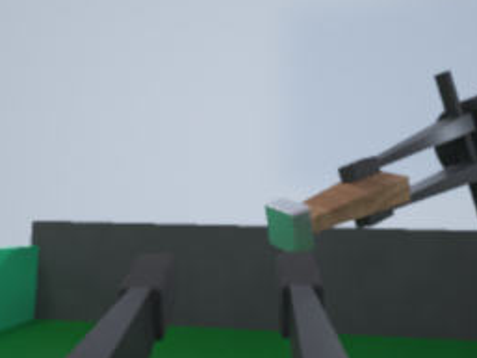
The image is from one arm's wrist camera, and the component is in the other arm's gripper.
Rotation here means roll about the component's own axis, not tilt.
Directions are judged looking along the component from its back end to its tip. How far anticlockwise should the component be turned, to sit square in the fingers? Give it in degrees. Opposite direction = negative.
-17
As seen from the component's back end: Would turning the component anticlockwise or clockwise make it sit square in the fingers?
Clockwise
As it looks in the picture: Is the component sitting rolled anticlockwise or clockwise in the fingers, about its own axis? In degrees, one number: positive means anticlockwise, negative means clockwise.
-17
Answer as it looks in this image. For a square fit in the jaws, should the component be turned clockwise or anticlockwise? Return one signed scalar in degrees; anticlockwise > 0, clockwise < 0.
17
